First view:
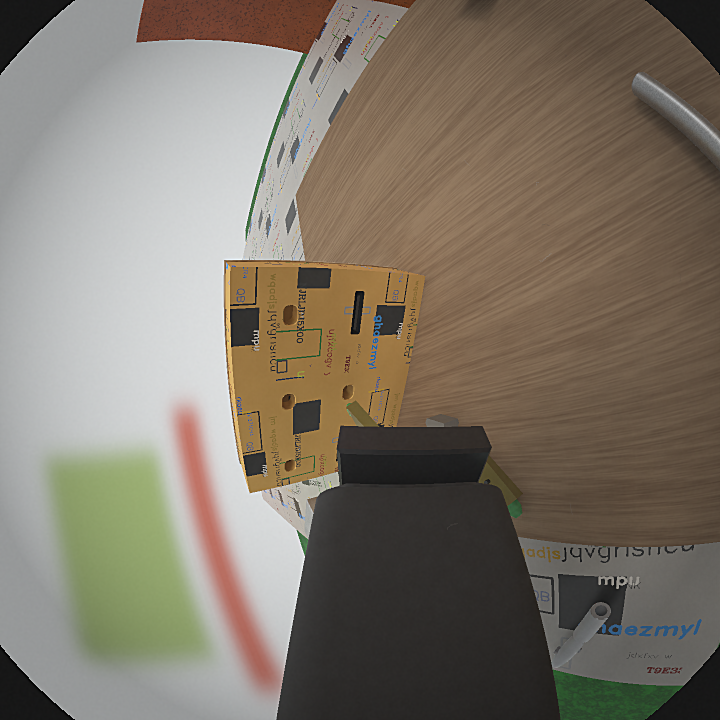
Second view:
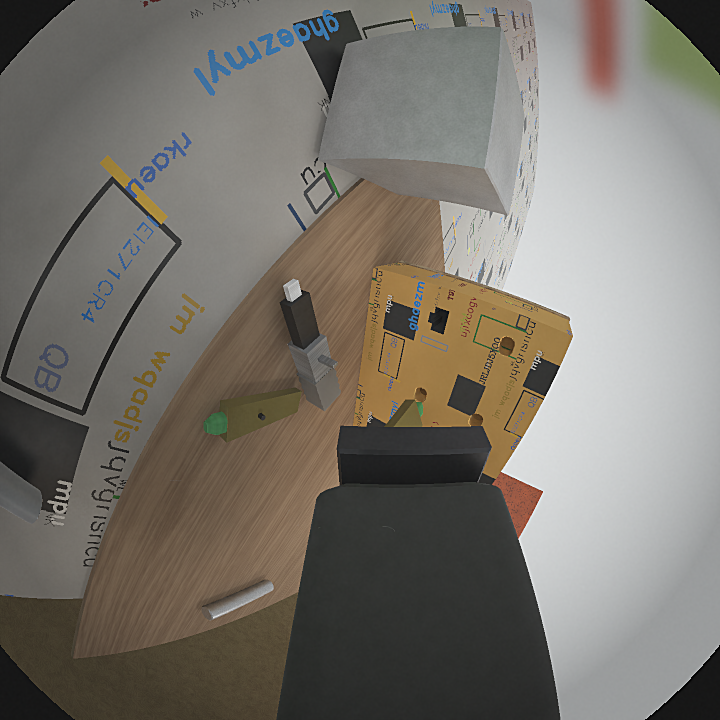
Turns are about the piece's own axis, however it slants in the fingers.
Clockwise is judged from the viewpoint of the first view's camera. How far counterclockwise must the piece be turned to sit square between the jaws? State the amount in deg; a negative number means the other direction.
-22

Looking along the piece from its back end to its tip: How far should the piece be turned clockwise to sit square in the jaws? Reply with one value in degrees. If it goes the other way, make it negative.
22

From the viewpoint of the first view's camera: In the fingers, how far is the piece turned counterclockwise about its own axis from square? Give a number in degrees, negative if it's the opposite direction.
22

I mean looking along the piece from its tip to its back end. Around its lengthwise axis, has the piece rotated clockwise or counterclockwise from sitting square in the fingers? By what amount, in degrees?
Clockwise, 22 degrees
